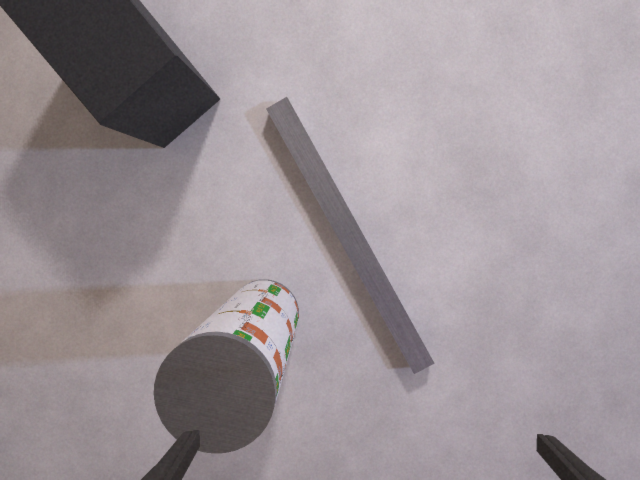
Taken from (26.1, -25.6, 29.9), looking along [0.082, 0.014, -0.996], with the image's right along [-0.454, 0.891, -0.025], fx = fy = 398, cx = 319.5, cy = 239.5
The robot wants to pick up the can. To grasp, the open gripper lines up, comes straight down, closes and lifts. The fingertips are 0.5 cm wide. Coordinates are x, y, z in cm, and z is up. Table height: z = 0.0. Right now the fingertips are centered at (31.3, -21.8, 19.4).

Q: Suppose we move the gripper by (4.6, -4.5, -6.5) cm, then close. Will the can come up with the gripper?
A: Yes.

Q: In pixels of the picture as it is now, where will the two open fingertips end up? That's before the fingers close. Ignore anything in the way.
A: (112, 395) and (317, 397)

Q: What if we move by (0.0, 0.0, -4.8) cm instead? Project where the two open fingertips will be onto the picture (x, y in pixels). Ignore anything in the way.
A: (239, 368) and (472, 369)

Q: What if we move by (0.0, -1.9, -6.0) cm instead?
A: (205, 336) and (421, 338)
